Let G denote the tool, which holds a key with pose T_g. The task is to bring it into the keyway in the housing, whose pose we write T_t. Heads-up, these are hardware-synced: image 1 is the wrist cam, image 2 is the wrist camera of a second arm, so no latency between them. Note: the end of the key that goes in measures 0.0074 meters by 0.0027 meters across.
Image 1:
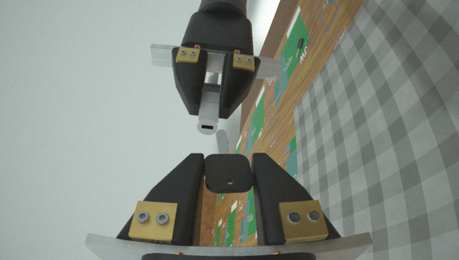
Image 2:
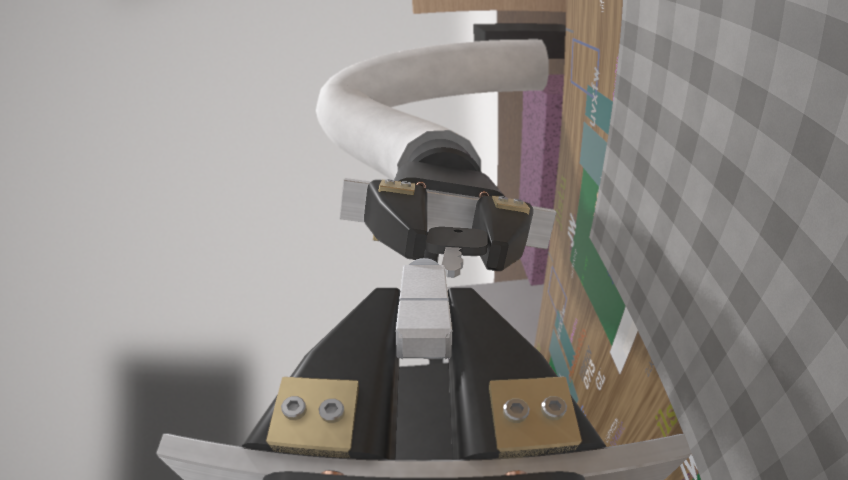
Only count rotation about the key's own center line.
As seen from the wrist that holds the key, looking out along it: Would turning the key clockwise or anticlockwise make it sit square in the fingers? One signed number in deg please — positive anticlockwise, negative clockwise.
+7

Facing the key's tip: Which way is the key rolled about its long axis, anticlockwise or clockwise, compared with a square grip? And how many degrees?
7 degrees anticlockwise

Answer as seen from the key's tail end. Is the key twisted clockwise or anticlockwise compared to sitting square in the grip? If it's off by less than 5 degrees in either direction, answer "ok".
clockwise

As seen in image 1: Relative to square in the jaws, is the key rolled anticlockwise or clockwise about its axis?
clockwise
